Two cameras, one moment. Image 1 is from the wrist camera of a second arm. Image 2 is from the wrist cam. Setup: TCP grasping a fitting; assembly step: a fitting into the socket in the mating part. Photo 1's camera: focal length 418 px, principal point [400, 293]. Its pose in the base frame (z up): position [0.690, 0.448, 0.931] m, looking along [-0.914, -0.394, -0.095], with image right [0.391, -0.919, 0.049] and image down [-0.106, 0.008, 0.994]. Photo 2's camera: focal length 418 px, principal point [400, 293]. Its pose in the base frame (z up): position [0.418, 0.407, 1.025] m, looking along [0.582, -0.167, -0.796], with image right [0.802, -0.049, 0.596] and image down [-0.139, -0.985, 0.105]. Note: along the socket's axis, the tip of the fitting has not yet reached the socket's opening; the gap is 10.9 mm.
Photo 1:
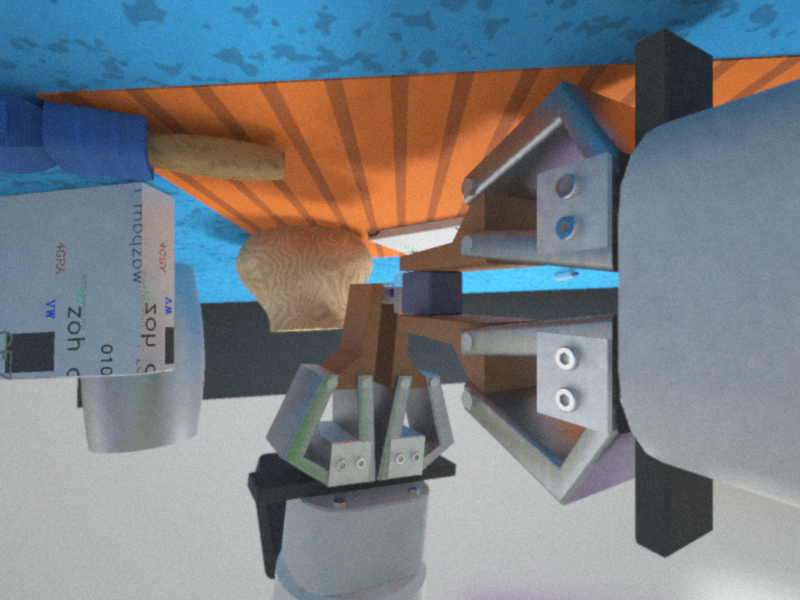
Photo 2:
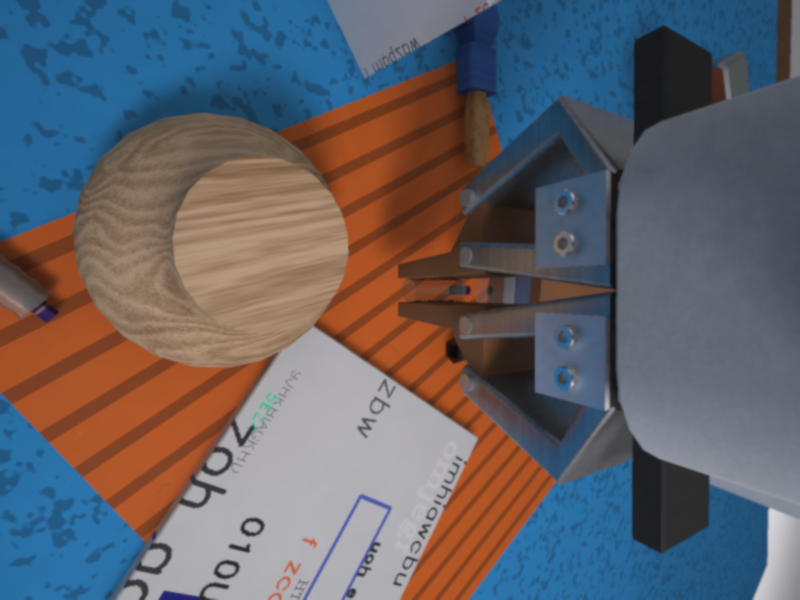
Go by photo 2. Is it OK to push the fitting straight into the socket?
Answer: Yes. It's lined up and straight, so slide it straight in.
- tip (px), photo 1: [396, 293]
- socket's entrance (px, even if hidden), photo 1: [410, 293]
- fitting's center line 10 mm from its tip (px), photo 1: [385, 293]
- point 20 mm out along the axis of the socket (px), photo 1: [386, 293]
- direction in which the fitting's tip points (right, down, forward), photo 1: [0.50, 0.00, -0.86]
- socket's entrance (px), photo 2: [489, 290]
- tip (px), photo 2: [467, 290]
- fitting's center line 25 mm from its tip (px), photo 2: [411, 290]
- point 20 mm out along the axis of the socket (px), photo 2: [448, 290]
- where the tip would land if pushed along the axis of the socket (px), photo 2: [489, 290]
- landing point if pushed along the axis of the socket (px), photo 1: [410, 293]
